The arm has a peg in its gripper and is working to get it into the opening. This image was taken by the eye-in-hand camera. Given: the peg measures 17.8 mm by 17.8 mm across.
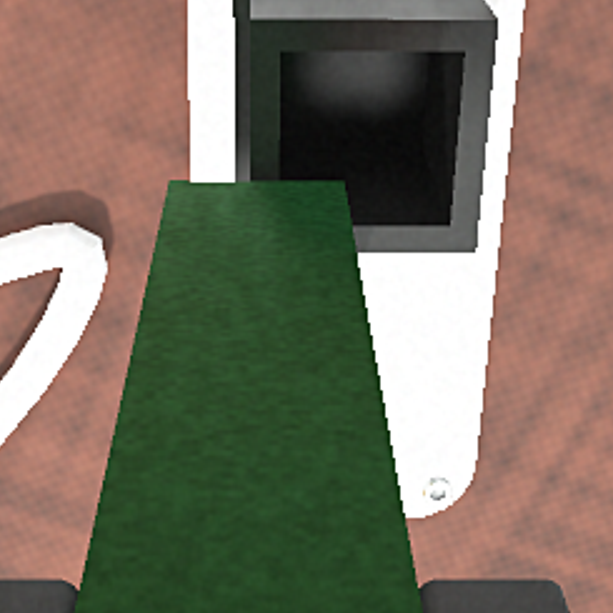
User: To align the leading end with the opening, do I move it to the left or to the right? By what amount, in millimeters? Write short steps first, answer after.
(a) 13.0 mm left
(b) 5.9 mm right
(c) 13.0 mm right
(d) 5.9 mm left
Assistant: Leading end at (256, 263), opening at (368, 141)
Gap along the axis ≈ 2.9 mm
Pushed straight in, it lands at (256, 253)
Its miss has a component of 124.2 px to the left
Scale that way ≈ 9.58 px/mm
Offset = 124.2 / 9.58 = 13.0 mm
Answer: c
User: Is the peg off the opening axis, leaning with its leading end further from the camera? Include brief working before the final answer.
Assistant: If it were straight, the peg would be seen about 23° from end-on
It's seen about 21° from end-on
Its back end leans 23 - 21 = 2° nearer to the camera, so its leading end points further from the camera
Answer: yes
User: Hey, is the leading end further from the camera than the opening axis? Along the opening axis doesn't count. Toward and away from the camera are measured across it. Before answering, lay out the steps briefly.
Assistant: Leading end at (256, 263), opening at (368, 141)
Gap along the axis ≈ 2.9 mm
Pushed straight in, it lands at (256, 253)
Its miss has a component of 96.4 px further from the camera
Scale that way ≈ 9.14 px/mm
Offset = 96.4 / 9.14 = 10.5 mm
Answer: yes
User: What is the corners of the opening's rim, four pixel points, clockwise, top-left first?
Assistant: (280, 51), (465, 51), (450, 226), (278, 225)
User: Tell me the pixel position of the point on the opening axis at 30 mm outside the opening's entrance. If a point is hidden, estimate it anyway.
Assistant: (397, 253)
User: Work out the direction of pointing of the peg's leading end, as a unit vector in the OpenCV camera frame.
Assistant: [0.01, -0.48, 0.88]
